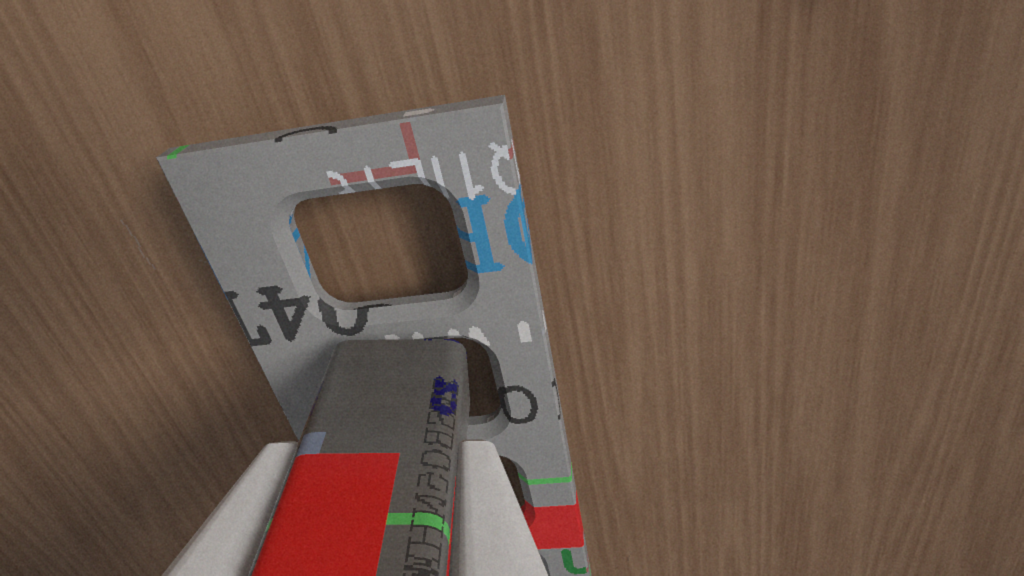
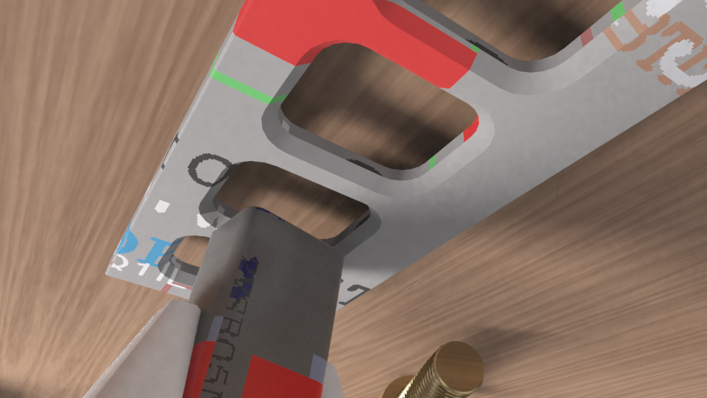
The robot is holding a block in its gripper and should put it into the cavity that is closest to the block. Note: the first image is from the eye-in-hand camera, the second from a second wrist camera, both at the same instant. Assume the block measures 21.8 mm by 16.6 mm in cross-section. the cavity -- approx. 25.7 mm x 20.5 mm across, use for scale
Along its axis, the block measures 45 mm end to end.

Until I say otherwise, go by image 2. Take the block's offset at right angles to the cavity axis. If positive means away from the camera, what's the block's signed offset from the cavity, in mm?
+6 mm

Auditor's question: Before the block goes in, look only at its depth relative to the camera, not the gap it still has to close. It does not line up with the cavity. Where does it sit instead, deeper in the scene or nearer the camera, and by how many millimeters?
Deeper in the scene, 6 mm

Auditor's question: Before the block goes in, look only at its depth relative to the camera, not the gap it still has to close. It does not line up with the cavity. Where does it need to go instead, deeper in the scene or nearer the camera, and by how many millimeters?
Nearer the camera, 6 mm

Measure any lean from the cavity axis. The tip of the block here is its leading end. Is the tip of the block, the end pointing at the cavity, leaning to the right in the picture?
Yes

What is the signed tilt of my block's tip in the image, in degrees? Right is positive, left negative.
3°

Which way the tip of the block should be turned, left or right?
It should be turned to the left.

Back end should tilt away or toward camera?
away

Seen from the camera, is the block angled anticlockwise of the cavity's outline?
No

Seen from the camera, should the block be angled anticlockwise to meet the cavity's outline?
Yes

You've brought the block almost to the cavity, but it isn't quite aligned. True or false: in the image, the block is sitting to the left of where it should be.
True

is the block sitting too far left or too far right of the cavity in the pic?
too far left
